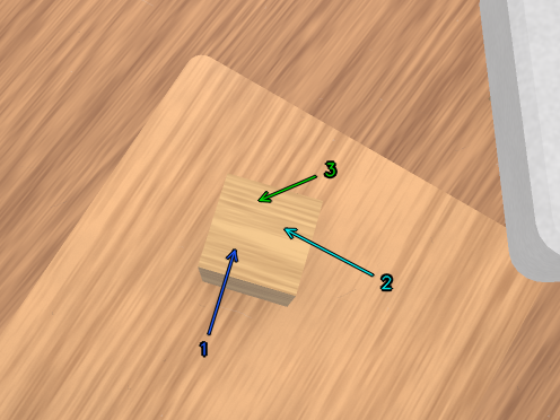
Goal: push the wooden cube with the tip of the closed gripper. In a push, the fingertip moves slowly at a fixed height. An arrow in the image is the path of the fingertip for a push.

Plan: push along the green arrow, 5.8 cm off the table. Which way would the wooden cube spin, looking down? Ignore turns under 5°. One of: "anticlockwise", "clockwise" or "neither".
anticlockwise
